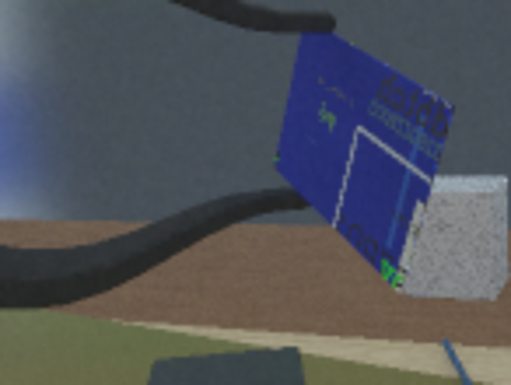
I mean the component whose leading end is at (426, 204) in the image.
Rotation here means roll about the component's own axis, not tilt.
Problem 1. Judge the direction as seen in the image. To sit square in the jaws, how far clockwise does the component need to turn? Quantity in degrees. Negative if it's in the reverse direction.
-6
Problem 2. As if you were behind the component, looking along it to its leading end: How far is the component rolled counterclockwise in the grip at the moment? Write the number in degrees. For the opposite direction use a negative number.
6
